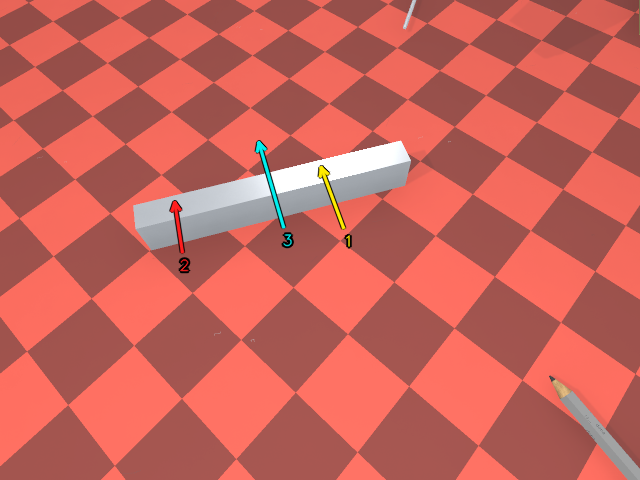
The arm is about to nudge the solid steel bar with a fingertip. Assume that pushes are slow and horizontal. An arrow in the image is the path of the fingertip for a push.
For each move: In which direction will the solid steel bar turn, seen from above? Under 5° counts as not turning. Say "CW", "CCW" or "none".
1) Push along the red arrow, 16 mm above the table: CW
